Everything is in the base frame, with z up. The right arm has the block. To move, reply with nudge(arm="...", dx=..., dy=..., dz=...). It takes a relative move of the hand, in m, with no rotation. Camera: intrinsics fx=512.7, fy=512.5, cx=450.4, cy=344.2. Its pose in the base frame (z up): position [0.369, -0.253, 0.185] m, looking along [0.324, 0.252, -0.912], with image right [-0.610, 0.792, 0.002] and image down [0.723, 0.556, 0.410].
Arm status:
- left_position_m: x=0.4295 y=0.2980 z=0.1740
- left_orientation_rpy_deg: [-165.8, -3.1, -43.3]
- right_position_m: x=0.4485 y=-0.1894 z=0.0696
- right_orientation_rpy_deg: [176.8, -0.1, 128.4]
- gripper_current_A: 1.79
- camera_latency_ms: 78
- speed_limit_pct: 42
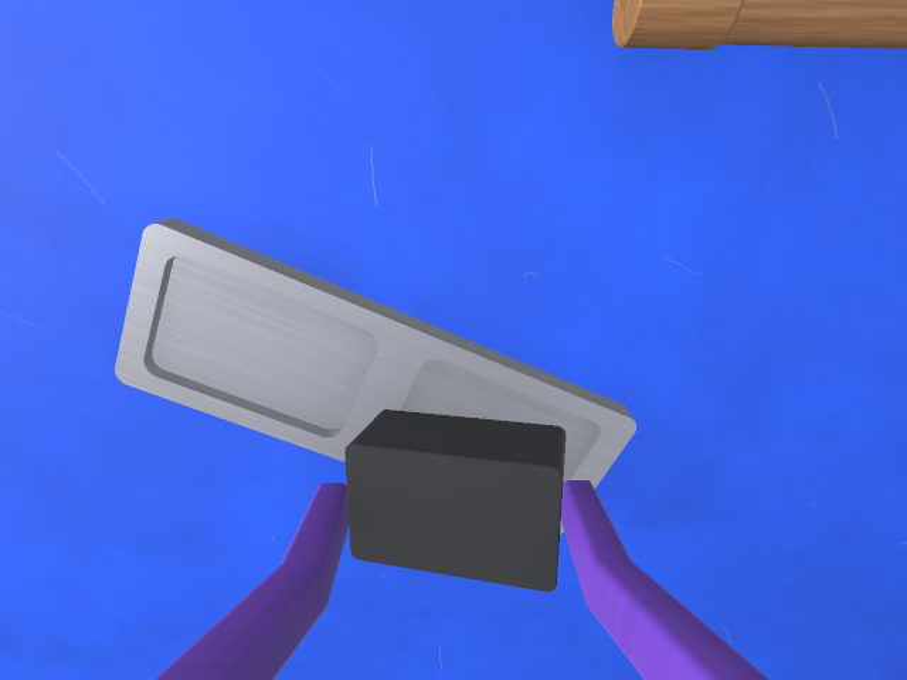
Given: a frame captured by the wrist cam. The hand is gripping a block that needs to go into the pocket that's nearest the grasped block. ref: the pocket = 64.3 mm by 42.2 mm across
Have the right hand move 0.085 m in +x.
nudge(arm="right", dx=0.0850, dy=0.0000, dz=0.0000)
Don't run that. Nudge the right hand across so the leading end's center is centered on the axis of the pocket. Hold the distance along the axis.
nudge(arm="right", dx=-0.0080, dy=0.0035, dz=0.0000)
